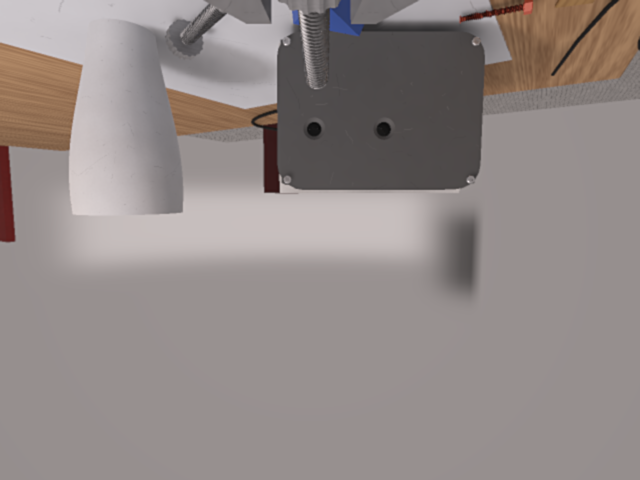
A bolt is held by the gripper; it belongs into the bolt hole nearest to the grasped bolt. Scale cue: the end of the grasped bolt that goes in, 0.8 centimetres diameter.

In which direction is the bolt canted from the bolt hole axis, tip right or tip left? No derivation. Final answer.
Right
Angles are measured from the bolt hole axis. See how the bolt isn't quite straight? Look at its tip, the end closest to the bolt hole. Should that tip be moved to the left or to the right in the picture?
Left
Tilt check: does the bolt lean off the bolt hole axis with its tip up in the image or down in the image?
Down
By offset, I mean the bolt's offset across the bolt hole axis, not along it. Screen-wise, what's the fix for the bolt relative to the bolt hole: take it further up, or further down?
Take it further down on the screen.
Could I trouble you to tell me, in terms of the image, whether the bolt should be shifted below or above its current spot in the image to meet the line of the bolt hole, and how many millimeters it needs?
Below, 2 mm
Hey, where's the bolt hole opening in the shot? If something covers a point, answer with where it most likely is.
(314, 128)
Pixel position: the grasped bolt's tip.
(317, 78)
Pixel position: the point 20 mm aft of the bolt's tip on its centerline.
(315, 44)
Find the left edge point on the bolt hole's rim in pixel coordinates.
(306, 128)
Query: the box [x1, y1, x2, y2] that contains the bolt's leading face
[305, 67, 328, 89]
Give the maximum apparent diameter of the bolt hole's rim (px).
15 px
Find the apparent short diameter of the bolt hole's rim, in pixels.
15 px
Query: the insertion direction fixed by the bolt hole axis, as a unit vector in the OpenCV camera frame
[0.00, -0.09, 1.00]
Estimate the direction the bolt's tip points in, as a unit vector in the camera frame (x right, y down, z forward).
[0.04, 0.08, 1.00]
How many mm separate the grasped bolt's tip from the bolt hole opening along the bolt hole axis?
Unclear from nearly end-on: roughly 62 to 84 mm. A look from the side would help.
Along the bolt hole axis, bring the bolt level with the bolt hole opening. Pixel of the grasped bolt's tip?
(314, 124)
